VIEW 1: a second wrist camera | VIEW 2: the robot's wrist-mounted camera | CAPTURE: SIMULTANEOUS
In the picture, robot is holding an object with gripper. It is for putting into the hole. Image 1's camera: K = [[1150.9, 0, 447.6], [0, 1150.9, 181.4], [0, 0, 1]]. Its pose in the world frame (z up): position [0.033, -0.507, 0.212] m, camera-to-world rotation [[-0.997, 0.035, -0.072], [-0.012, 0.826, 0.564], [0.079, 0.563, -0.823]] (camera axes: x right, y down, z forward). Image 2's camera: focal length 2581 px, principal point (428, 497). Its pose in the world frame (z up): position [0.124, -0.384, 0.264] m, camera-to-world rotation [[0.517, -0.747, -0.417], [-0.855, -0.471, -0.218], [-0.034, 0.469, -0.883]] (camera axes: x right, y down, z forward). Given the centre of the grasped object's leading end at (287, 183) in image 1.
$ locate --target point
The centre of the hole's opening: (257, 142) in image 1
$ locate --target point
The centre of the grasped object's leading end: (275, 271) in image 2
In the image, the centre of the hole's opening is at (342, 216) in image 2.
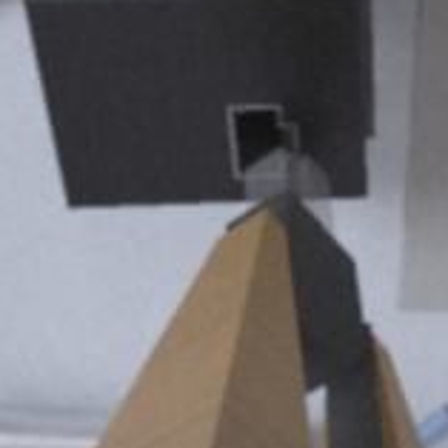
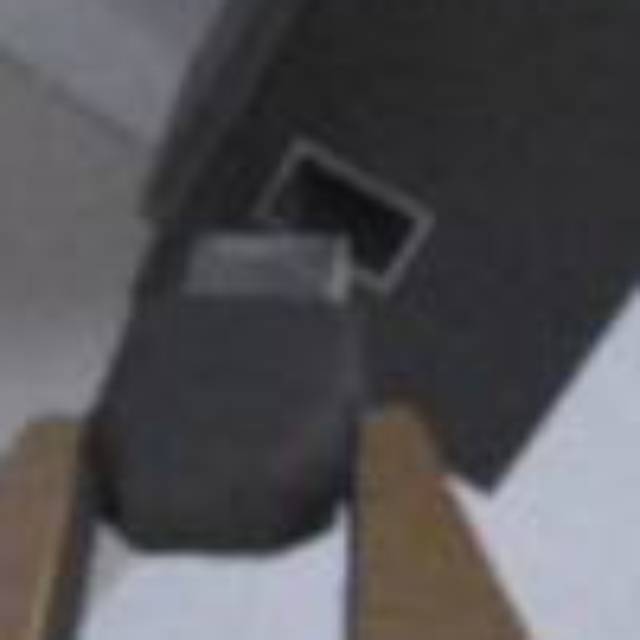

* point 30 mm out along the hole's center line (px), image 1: (244, 265)
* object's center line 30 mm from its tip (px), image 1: (296, 317)
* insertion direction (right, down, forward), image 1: [-0.08, -0.56, 0.82]
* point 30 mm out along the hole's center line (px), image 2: (316, 370)
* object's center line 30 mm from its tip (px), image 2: (219, 457)
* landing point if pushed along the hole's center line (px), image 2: (281, 240)
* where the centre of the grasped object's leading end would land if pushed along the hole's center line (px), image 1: (289, 159)

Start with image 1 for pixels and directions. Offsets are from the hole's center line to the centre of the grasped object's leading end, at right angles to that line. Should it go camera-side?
Yes.

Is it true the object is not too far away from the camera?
No

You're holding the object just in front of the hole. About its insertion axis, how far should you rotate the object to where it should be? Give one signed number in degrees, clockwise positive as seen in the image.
+32°

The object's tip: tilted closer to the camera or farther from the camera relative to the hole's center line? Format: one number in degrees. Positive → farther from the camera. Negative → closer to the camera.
0

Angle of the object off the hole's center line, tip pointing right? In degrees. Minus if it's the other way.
-4

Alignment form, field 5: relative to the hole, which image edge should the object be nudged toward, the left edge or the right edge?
Left edge

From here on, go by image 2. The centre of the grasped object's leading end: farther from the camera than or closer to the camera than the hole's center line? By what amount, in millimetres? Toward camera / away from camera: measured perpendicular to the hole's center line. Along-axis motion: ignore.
farther, 3.2 mm

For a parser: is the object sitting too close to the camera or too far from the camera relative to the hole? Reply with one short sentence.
It is too far from the camera.
